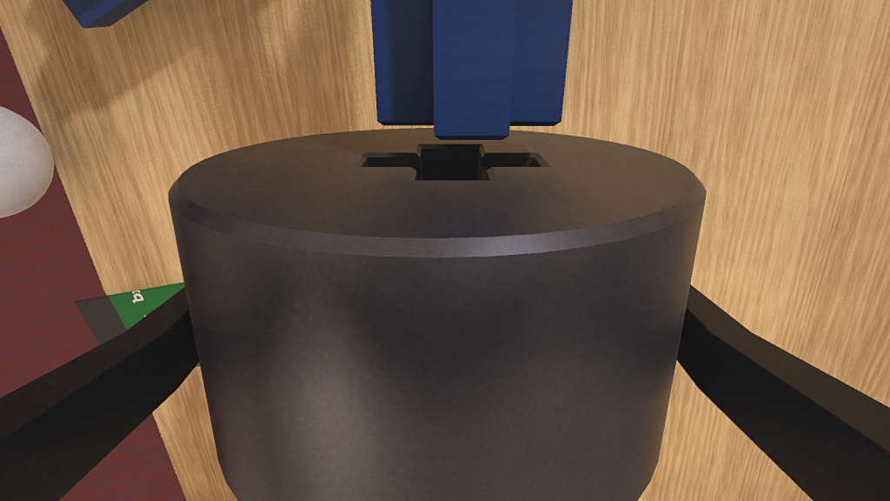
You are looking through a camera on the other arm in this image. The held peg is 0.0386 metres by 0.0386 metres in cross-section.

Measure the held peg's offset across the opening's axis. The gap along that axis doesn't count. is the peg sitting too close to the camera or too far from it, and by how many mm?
too far from the camera, 4.4 mm

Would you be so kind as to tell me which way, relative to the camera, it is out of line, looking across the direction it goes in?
Away from the camera

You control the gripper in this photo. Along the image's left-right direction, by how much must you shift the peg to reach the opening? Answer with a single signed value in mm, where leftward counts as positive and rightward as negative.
+3.6 mm

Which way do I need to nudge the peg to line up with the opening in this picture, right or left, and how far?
Left, 3.6 mm

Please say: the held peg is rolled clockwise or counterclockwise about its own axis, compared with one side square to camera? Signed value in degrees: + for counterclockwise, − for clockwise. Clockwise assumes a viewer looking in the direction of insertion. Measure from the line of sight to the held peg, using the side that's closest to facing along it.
2

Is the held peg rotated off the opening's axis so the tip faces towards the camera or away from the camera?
away

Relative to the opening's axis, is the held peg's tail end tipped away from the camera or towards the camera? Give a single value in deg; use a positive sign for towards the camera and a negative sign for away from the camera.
5

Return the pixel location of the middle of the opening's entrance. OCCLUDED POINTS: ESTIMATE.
(451, 159)

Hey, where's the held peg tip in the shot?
(467, 119)

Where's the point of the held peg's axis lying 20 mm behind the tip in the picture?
(469, 22)

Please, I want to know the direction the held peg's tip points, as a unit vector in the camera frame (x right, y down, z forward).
[0.00, 0.90, 0.44]

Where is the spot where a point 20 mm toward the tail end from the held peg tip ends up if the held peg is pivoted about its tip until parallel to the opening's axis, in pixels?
(469, 22)

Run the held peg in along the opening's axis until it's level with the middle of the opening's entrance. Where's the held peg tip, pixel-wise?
(467, 155)

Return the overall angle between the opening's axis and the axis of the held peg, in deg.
5°
